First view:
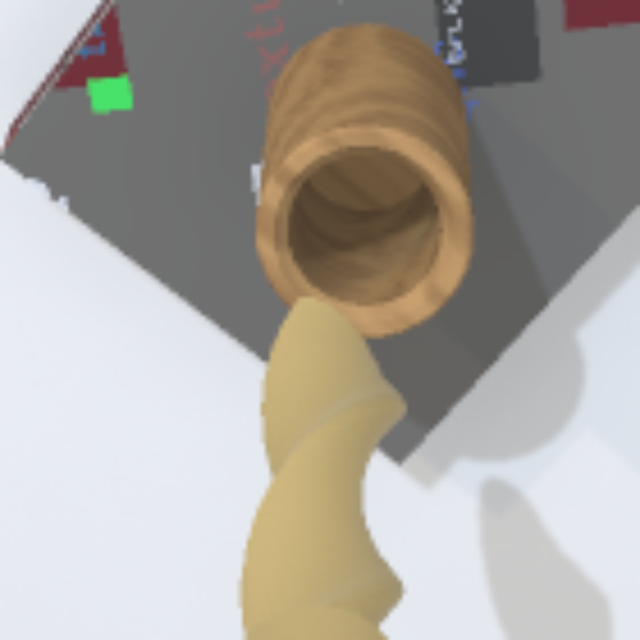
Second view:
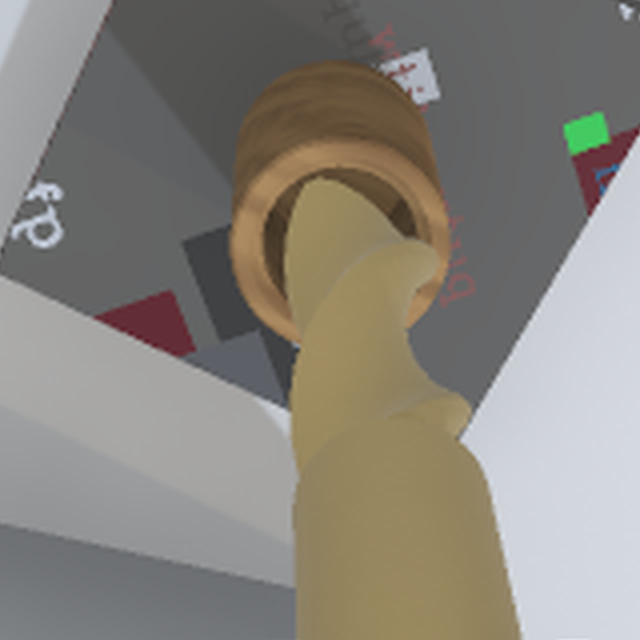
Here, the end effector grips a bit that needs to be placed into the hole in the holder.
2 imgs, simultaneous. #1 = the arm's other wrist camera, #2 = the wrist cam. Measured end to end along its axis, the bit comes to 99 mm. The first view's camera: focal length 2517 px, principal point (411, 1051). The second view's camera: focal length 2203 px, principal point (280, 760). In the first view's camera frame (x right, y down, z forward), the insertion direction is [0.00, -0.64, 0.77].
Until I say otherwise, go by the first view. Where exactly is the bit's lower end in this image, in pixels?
(337, 356)

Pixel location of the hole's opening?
(364, 236)

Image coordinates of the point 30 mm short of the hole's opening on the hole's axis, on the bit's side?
(361, 376)

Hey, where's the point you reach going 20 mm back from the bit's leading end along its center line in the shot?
(331, 457)

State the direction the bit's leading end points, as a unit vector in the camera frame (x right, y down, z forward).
[0.00, -0.64, 0.77]

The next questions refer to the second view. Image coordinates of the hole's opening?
(340, 248)

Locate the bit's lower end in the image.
(357, 235)

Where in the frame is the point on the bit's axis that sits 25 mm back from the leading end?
(370, 339)

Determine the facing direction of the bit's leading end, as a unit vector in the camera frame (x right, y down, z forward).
[-0.01, -0.52, 0.85]

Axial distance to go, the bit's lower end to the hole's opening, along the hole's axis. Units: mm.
14 mm

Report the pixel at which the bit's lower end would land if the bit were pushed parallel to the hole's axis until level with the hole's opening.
(352, 186)

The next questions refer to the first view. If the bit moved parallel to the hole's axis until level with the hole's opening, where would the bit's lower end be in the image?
(340, 292)

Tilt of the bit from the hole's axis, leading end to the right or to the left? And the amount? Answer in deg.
1° right

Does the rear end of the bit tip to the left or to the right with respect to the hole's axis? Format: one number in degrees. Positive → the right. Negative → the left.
-1

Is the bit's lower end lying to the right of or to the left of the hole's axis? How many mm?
2 mm left

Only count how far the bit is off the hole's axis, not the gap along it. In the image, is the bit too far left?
Yes

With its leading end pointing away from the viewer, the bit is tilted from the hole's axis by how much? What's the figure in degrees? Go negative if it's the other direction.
0

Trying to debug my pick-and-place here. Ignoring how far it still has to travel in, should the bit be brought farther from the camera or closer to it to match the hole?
Closer

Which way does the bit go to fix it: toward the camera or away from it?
Toward the camera, 6 mm.
